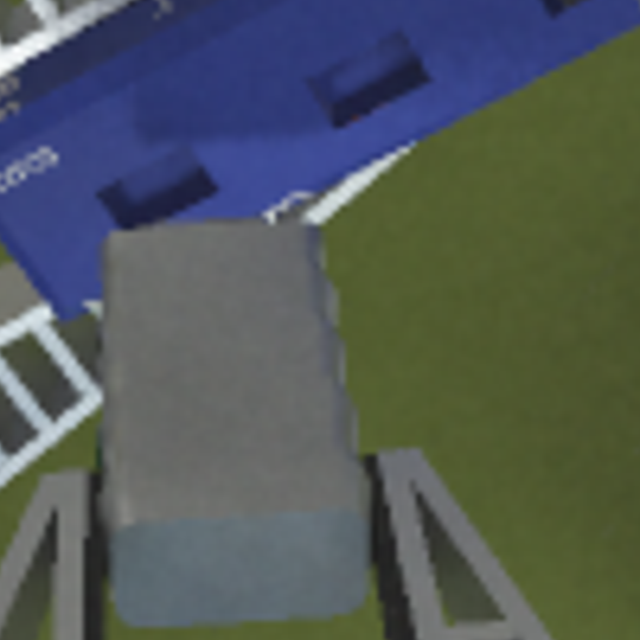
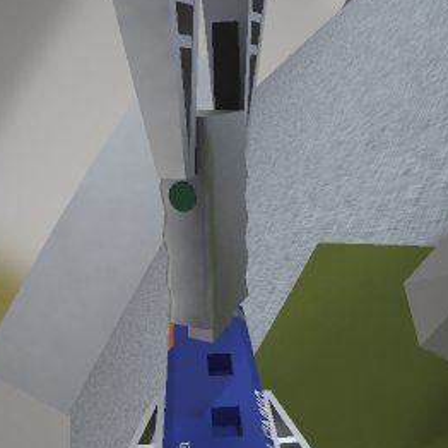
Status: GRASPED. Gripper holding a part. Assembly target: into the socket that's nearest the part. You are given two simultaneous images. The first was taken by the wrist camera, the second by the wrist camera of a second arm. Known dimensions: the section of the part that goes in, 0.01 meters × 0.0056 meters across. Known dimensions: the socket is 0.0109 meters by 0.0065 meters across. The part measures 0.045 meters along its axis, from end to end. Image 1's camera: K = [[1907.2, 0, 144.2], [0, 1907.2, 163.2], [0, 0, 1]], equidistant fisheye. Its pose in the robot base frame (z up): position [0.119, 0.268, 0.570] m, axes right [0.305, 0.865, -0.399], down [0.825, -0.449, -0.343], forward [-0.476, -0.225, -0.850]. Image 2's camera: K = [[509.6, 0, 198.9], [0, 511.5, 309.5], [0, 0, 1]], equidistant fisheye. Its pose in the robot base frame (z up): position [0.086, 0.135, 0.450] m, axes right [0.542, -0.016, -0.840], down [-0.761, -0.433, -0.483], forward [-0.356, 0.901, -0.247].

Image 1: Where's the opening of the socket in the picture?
(157, 192)

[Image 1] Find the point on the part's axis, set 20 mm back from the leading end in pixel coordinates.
(221, 371)

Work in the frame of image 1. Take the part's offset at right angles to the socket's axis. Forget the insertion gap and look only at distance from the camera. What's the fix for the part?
Move it away from the camera.

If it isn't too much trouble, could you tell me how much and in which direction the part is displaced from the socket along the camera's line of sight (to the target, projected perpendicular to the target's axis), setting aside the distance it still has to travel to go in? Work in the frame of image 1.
5.3 mm toward the camera

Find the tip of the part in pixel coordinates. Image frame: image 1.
(209, 244)

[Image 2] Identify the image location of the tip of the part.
(210, 330)

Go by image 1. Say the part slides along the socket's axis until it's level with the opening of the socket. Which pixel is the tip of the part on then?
(199, 142)

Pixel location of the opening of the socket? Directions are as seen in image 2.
(226, 421)

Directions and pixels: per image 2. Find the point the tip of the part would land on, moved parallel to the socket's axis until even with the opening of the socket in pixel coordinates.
(213, 404)

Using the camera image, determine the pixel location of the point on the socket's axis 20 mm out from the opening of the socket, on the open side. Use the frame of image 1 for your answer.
(163, 299)

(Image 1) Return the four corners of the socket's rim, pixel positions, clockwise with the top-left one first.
(94, 192), (187, 143), (220, 191), (127, 239)

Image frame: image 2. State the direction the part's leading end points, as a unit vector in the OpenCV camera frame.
[0.04, 0.90, 0.43]

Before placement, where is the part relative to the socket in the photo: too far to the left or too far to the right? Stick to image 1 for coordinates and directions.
It's too far to the right.

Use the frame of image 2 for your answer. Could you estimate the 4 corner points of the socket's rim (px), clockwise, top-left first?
(210, 407), (239, 406), (243, 436), (213, 437)

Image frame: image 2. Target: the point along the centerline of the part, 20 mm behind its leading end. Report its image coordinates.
(208, 239)

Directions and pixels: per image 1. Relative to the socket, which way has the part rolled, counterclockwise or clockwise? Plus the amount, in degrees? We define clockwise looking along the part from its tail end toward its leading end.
27° clockwise

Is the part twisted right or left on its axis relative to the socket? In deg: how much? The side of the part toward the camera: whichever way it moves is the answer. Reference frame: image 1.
27° right

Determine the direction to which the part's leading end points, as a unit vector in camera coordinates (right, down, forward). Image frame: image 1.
[-0.02, -0.48, 0.88]

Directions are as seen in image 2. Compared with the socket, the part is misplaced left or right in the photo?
Left
